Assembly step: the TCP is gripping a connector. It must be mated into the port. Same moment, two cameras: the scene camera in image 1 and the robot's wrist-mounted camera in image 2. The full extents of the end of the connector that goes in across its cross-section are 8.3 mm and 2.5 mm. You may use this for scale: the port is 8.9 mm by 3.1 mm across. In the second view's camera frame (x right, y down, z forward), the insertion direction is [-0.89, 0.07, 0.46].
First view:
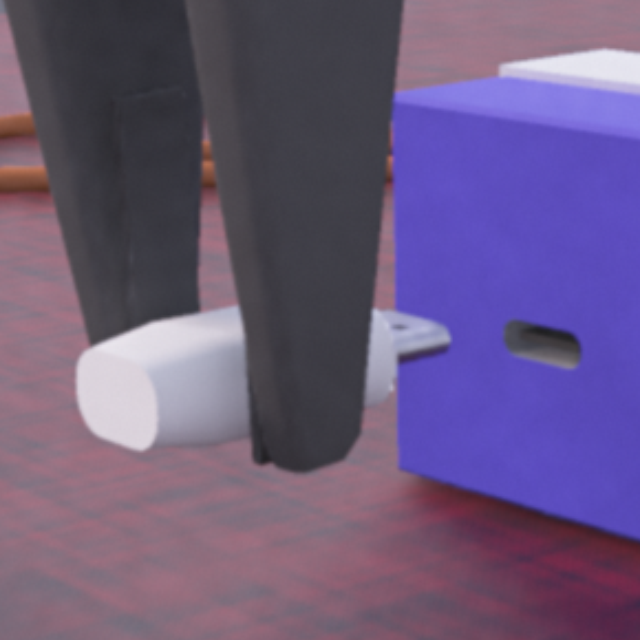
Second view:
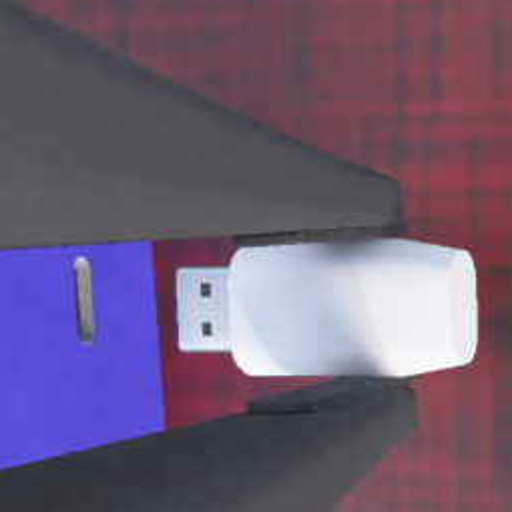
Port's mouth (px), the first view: (541, 343)
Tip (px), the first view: (416, 331)
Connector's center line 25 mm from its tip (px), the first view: (153, 390)
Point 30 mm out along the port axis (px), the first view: (258, 416)
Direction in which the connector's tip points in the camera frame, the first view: [0.74, -0.20, 0.65]
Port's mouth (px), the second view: (83, 301)
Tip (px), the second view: (181, 309)
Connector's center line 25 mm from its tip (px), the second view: (429, 307)
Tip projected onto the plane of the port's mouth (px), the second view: (67, 315)
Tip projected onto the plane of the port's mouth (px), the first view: (531, 304)
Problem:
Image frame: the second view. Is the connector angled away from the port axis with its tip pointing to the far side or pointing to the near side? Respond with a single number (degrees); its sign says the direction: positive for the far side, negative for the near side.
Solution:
0
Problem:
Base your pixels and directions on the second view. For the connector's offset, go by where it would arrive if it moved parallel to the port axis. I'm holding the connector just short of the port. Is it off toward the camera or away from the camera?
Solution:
It's off toward the camera.
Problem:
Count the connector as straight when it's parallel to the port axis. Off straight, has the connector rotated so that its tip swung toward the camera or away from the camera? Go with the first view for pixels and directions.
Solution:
Toward the camera
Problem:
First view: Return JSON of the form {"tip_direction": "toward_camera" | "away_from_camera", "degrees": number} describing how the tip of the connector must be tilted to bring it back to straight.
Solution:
{"tip_direction": "away_from_camera", "degrees": 2}
